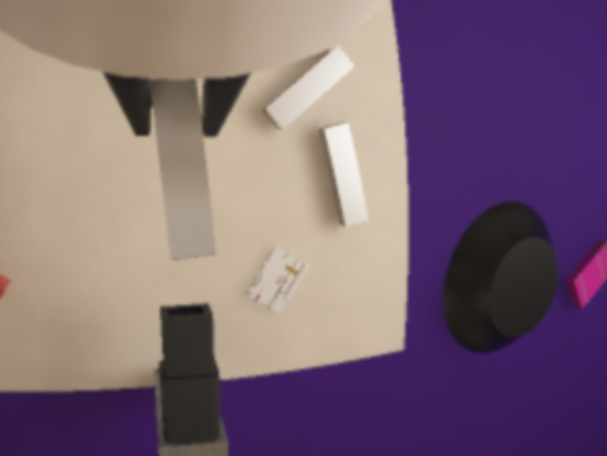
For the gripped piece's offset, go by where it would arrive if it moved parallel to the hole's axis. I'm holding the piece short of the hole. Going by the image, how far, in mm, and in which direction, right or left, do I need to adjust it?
3.7 mm, left
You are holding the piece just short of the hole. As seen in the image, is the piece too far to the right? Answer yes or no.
Yes
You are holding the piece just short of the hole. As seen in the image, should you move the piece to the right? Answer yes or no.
No
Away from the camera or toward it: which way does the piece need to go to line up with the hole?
away
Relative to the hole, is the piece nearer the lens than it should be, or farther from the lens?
Nearer
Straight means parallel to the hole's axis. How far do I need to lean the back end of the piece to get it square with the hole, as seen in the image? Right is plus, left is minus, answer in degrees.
3°
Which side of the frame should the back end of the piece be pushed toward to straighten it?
Right
